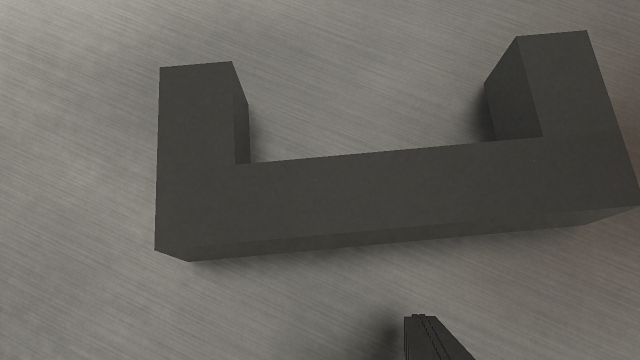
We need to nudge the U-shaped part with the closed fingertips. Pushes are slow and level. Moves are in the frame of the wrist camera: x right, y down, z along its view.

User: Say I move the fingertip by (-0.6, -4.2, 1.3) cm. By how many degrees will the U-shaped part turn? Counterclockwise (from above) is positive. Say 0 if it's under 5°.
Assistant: 0
